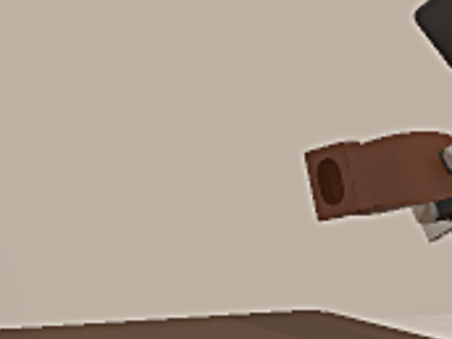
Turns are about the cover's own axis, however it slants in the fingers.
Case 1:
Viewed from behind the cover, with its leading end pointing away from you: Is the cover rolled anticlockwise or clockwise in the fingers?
Anticlockwise
